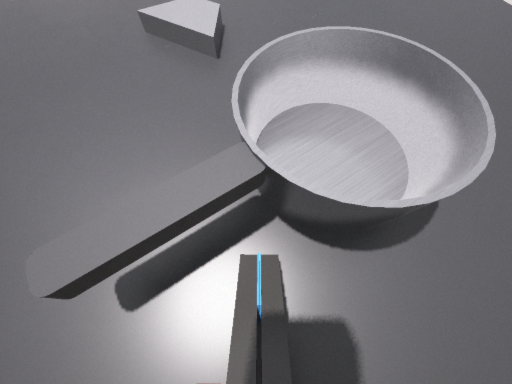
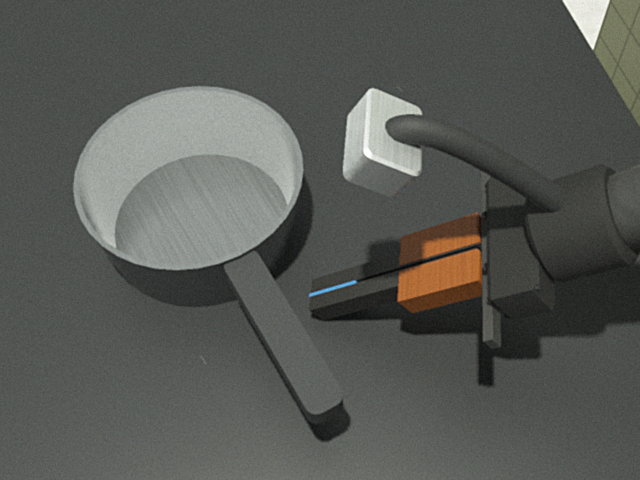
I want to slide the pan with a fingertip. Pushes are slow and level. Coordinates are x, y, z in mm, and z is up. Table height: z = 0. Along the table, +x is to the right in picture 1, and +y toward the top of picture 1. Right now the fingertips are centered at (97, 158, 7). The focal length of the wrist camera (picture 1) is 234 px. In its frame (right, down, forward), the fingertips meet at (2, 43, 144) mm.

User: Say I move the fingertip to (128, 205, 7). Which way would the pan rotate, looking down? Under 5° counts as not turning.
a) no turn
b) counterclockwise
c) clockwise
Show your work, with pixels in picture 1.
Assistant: The push goes from (259, 262) to (302, 194).
In picture 1, it goes mostly up.
The center of mass is at (330, 143). Projected to the push's height, it's at (324, 156).
The push's line passes through the center of mass.
Pushing up, through the center of mass, slides it with almost no turn.
Answer: a
